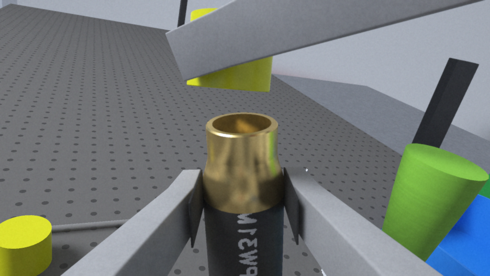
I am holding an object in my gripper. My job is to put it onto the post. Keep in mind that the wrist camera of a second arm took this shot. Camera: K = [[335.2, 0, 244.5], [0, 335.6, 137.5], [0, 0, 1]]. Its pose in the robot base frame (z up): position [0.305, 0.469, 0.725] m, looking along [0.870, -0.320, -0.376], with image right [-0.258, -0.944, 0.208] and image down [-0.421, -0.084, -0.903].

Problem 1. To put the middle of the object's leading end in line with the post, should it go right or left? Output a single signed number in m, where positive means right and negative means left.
0.0047
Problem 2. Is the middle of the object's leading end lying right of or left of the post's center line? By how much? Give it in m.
0.0047 m left
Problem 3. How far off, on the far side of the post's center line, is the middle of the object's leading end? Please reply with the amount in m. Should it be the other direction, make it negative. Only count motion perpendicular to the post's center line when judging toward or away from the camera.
0.0027
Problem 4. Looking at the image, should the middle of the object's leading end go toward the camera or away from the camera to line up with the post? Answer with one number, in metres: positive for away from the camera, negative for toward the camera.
-0.0027
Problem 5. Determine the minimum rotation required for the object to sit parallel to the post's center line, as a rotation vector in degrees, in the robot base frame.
[-9, -11, 3]
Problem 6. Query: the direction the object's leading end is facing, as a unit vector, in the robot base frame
[-0.26, -0.05, -0.96]
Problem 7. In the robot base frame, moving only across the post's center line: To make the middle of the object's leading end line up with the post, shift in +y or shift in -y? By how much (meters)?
0.0038 m -y
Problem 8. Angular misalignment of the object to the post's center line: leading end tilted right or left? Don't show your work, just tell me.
left
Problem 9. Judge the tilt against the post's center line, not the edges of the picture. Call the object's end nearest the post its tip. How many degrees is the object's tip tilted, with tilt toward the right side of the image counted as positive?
-6°
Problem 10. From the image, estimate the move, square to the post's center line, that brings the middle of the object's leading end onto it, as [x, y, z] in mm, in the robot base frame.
[-3.6, -3.8, 1.1]
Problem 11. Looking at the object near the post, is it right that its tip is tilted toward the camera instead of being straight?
Yes
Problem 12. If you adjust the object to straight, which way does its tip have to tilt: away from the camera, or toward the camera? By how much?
Away from the camera, 13 degrees
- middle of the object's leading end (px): [228, 88]
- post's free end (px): [241, 122]
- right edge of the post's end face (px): [276, 121]
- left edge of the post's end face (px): [207, 123]
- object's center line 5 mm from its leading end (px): [229, 75]
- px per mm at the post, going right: 2.6
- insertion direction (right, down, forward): [0.02, 0.93, 0.37]
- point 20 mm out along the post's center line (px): [240, 71]
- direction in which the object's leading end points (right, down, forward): [-0.08, 0.98, 0.15]
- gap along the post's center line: 0.0130 m
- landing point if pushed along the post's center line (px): [229, 121]
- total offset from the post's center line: 0.0054 m
